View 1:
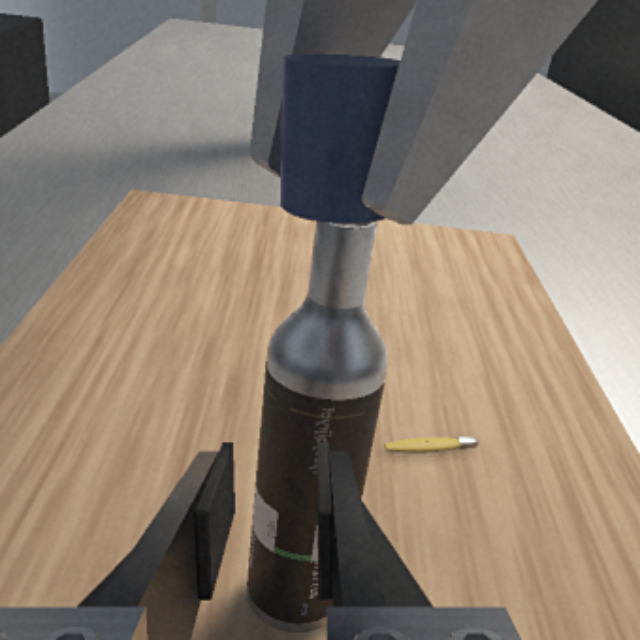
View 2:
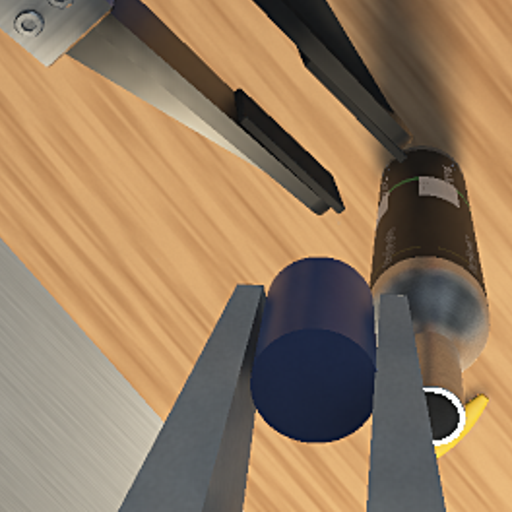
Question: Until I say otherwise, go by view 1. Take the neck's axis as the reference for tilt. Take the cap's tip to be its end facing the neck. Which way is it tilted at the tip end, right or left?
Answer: right

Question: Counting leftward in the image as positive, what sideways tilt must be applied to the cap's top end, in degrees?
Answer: -4°

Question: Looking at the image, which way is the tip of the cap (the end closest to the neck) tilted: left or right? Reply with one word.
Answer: right

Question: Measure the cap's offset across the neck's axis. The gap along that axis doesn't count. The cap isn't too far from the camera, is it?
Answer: No, it isn't.

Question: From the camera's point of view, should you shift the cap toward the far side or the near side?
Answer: The far side

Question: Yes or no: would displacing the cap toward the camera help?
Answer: No

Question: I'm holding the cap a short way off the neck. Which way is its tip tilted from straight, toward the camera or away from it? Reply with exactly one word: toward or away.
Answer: toward

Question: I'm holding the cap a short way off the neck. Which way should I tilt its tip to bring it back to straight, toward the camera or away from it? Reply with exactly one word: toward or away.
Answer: away

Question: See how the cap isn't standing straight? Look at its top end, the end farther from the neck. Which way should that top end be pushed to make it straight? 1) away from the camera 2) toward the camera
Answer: 2

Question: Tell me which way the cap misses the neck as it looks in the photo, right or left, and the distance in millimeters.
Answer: Left, 1.9 millimeters

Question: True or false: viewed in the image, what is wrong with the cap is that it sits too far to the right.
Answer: False
